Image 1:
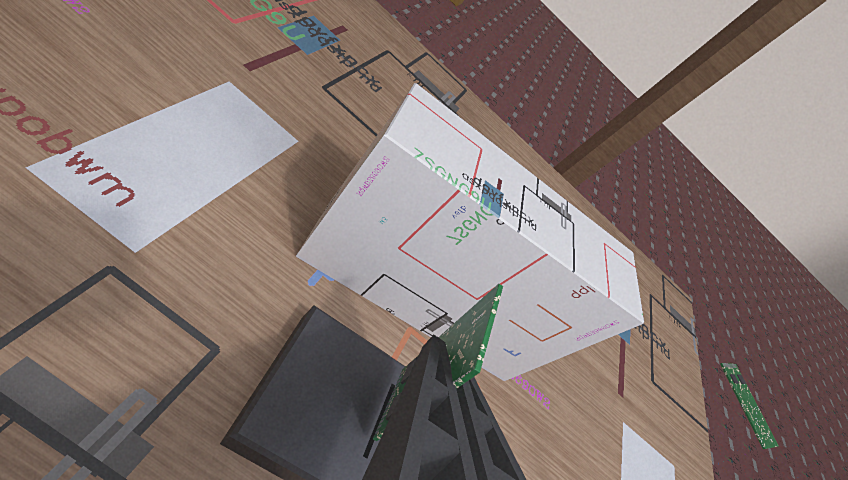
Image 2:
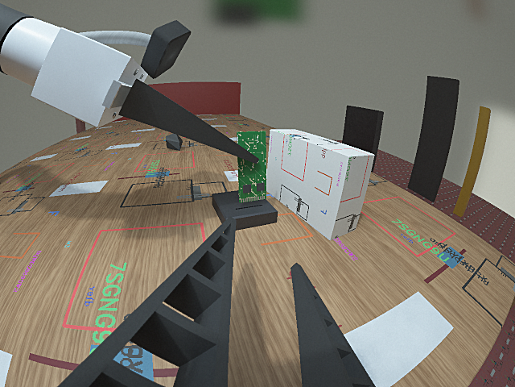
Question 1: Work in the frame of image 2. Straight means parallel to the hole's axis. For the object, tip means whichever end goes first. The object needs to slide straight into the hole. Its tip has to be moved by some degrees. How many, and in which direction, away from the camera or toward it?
7 degrees, away from the camera.

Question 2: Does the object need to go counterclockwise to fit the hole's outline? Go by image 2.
Yes

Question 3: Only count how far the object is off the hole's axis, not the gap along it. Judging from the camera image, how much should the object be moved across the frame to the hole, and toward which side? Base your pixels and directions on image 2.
3.5 mm toward the left

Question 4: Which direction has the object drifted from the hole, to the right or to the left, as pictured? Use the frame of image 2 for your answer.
It has drifted to the right.

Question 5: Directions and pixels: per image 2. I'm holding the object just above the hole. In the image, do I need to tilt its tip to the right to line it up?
No

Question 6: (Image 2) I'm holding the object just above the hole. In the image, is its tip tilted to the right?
Yes

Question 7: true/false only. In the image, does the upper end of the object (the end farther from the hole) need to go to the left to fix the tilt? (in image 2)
false

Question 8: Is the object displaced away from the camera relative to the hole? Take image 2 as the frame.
Yes

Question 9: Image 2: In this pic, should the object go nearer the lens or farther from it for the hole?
Nearer
